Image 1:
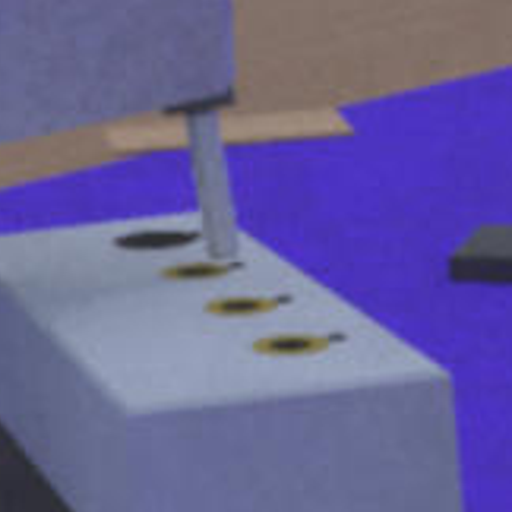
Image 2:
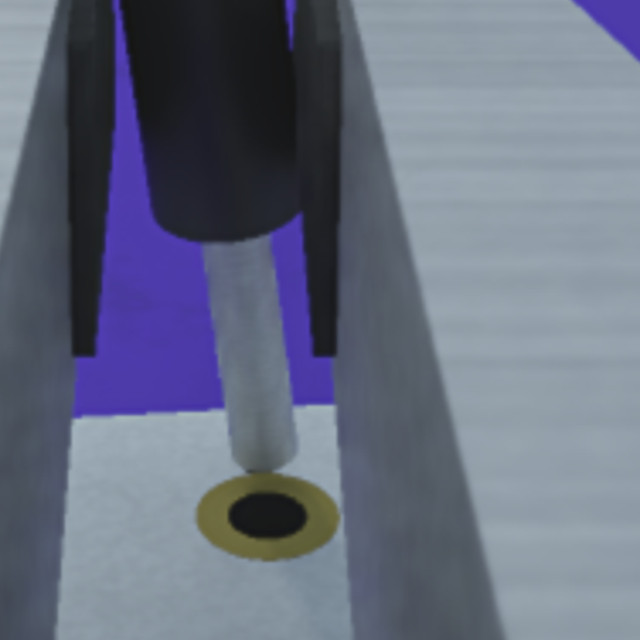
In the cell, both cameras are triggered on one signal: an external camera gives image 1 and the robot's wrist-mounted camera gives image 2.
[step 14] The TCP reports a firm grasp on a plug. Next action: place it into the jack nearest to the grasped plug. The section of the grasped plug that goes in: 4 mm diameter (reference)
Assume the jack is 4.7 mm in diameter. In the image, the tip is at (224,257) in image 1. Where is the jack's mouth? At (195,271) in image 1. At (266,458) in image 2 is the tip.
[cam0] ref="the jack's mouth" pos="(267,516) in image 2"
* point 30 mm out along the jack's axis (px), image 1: (173,26)
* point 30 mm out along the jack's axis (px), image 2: (272,45)
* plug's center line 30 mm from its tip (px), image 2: (204,11)
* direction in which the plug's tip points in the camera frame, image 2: [0.12, 0.92, 0.38]
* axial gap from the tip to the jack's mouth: 1 mm
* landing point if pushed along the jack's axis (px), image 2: (266,478)
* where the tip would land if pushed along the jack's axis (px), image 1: (225,268)

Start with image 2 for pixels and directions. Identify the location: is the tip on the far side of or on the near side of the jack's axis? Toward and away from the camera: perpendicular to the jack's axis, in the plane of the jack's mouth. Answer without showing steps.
far side

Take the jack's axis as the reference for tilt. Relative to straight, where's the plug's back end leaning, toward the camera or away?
It's leaning toward the camera.

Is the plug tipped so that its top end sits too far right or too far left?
left

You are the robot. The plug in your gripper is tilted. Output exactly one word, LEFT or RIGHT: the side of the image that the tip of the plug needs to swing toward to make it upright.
LEFT
